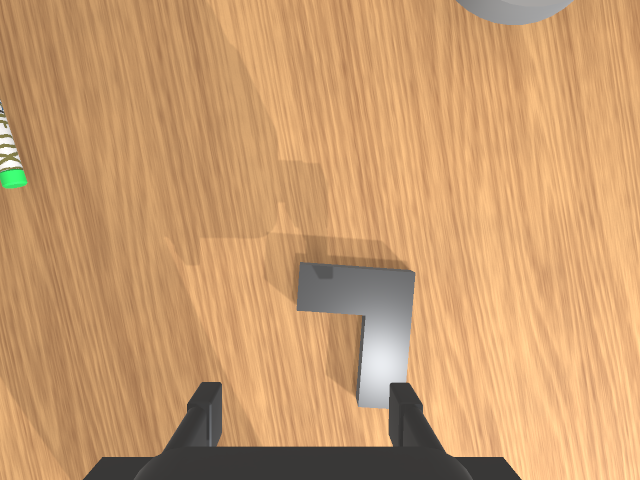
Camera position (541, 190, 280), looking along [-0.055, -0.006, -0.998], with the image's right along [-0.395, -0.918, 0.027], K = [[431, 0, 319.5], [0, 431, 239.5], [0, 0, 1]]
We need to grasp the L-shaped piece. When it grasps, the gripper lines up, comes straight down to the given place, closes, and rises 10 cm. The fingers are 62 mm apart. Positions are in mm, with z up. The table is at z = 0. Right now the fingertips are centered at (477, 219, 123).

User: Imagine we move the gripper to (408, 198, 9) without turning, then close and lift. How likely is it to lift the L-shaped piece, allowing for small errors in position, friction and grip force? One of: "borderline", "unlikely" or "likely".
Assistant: borderline

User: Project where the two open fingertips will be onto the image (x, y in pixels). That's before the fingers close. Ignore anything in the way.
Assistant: (330, 414) and (426, 414)
